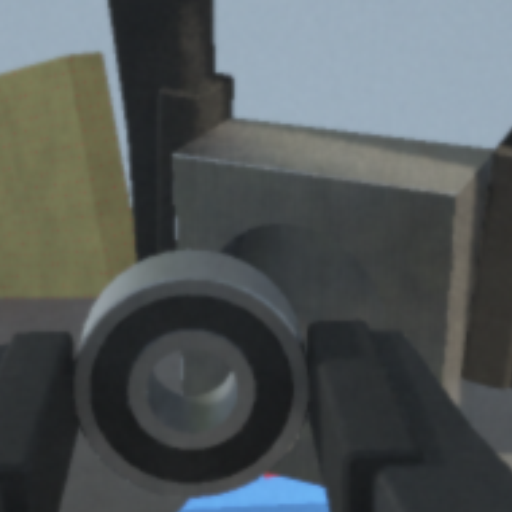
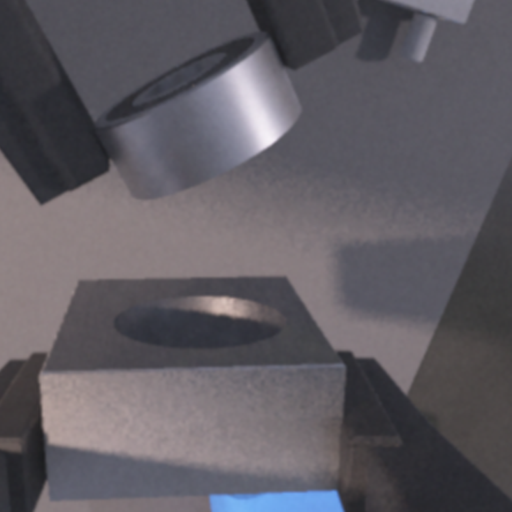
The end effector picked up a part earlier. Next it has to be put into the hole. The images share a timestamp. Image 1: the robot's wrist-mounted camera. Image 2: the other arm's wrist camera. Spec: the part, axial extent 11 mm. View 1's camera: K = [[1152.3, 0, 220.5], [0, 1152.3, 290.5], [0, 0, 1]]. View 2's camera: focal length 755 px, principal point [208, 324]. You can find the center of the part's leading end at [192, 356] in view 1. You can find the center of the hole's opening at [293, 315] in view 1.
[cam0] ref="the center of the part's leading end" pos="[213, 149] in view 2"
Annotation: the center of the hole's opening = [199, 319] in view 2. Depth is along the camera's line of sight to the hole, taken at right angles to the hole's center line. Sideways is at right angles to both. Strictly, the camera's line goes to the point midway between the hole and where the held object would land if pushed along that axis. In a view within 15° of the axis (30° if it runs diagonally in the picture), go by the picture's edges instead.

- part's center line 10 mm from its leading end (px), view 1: [191, 389]
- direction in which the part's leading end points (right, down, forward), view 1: [-0.02, -0.30, 0.95]
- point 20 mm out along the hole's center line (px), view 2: [199, 193]
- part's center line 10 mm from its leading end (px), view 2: [180, 83]
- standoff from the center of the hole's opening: 26.9 mm
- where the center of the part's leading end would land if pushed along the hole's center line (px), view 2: [213, 332]
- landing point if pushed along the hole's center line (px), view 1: [281, 271]
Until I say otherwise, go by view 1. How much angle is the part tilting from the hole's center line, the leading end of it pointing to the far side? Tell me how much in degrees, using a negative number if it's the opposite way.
23.7
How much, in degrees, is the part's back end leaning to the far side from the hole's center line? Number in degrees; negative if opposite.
-23.7
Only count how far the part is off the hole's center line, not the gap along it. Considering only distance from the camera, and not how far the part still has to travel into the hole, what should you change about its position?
Move it farther from the camera
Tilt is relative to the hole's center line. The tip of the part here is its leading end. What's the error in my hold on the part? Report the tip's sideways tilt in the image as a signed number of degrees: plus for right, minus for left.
-15.4°
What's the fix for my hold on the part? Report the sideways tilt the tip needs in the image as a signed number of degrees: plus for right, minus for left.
15.4°
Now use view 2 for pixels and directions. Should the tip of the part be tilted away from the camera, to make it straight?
No
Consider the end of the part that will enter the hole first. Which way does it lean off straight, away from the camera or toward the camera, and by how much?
Away from the camera, 10.1°
